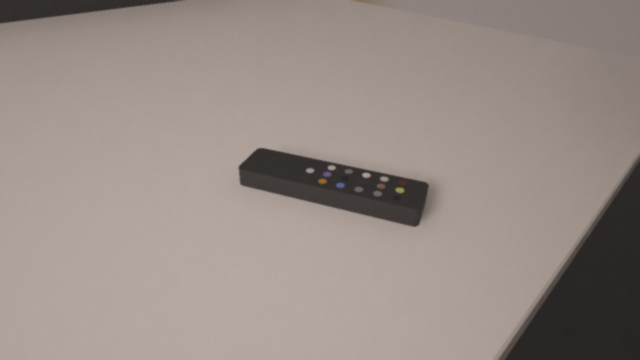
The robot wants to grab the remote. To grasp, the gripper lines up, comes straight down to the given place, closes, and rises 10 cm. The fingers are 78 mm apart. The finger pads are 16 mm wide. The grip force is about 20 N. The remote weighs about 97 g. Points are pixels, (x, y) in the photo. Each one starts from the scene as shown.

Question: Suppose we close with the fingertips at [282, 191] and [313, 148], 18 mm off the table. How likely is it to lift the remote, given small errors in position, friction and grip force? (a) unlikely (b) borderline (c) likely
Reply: b

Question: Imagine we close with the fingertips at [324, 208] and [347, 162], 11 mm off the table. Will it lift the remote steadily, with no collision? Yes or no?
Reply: Yes

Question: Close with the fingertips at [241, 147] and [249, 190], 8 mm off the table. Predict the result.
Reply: A finger catches its edge, and pushes it aside.

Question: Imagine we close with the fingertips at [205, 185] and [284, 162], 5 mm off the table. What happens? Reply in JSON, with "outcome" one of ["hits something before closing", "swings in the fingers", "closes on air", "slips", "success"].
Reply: {"outcome": "hits something before closing"}

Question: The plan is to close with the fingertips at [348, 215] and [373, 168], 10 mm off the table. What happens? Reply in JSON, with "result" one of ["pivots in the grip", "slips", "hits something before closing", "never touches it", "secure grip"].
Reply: {"result": "secure grip"}

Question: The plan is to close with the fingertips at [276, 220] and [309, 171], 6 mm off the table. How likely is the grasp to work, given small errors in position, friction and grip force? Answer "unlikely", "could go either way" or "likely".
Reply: unlikely
